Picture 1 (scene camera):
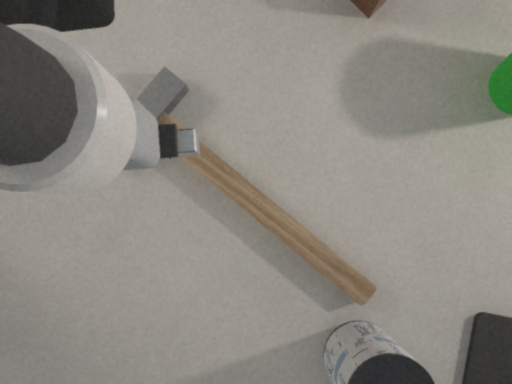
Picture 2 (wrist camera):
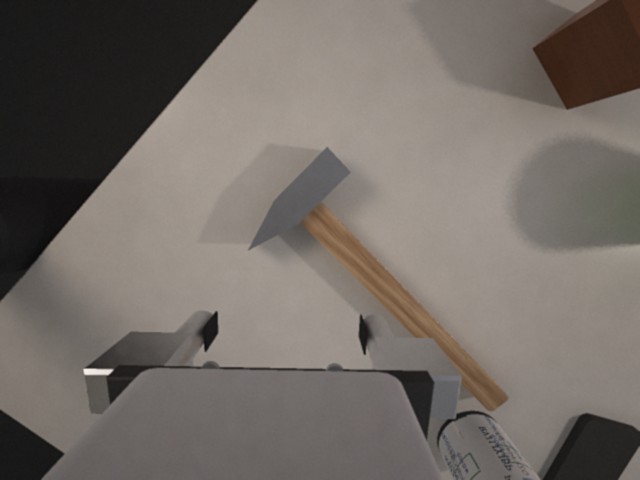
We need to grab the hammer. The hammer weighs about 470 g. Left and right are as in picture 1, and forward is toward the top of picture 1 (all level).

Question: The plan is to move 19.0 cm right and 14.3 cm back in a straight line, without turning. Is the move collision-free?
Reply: Yes.
